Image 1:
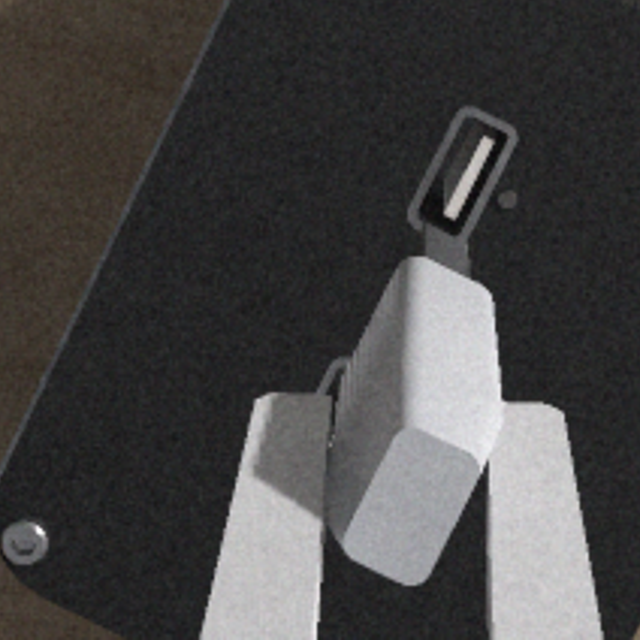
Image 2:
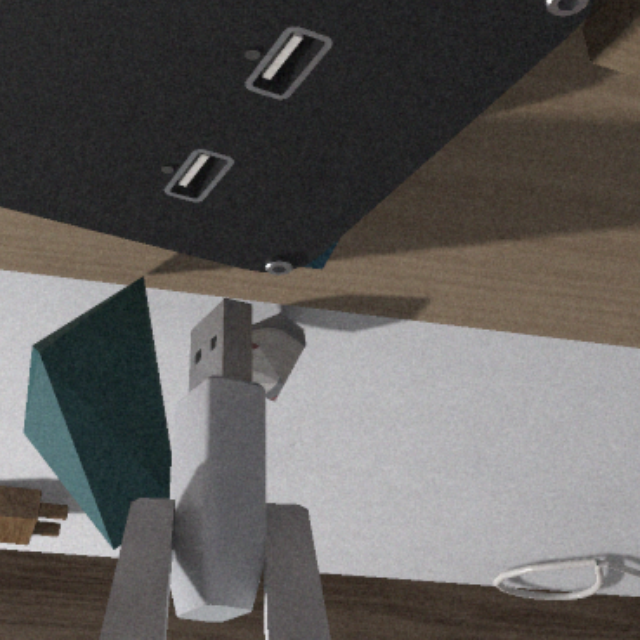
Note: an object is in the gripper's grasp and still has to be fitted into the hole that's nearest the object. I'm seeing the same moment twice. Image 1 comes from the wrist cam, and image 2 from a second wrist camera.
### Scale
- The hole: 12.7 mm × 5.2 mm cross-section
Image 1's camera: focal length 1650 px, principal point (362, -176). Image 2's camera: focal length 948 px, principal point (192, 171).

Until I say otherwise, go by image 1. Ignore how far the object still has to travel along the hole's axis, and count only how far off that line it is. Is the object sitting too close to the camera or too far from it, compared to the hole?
Too far
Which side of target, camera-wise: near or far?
Far.
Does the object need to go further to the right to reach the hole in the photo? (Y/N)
Y
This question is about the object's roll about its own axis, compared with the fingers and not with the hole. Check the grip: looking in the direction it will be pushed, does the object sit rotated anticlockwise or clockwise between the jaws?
It sits rotated clockwise between the jaws.
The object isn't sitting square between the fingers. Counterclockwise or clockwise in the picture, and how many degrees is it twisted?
Clockwise, 24.4°
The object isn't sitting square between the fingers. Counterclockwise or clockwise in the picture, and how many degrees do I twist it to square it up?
Counterclockwise, 24.4°
